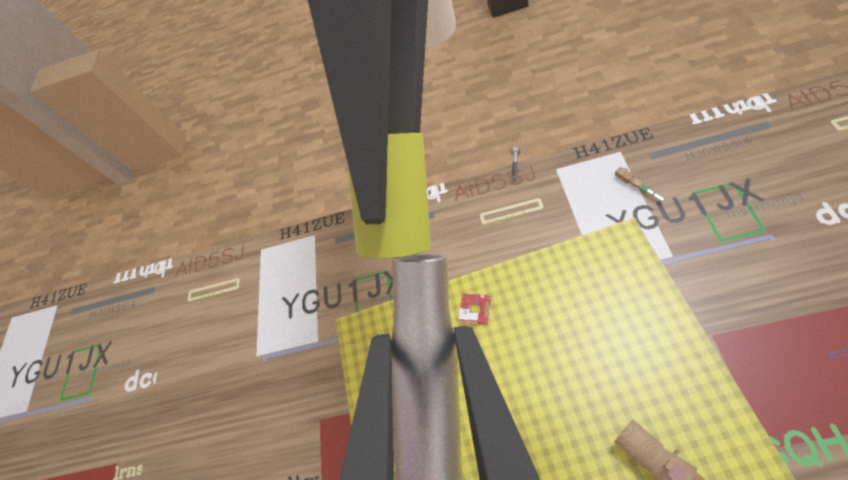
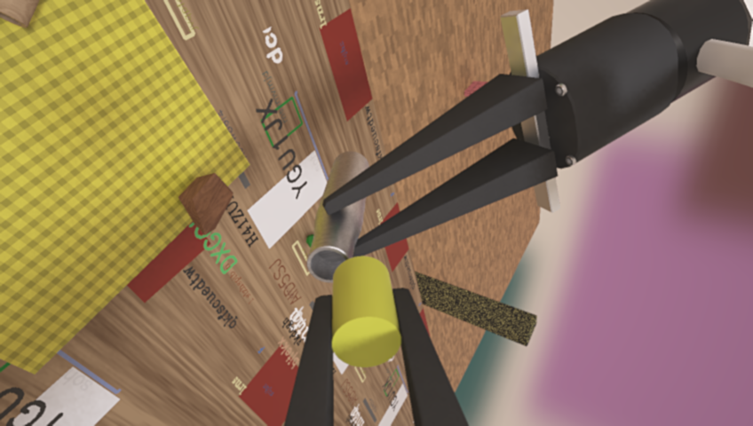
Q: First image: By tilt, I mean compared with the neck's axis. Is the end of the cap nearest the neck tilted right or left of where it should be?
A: right
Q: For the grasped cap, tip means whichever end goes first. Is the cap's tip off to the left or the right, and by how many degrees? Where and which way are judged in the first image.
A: The right, 2°
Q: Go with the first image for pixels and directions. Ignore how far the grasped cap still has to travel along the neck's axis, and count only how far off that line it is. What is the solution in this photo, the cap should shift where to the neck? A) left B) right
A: B
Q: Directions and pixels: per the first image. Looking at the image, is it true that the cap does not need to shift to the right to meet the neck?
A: No
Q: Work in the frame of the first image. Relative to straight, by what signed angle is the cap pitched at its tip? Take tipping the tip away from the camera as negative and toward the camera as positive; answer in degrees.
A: -7°
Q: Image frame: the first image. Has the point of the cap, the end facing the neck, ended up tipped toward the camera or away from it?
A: Away from it
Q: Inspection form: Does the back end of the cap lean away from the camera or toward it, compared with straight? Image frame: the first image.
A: The back end leans 7° toward the camera.
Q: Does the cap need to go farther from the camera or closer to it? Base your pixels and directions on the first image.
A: Farther from the camera, by 10.4 mm.
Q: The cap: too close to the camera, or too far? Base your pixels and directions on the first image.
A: Too close
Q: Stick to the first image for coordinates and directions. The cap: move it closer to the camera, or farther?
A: Farther
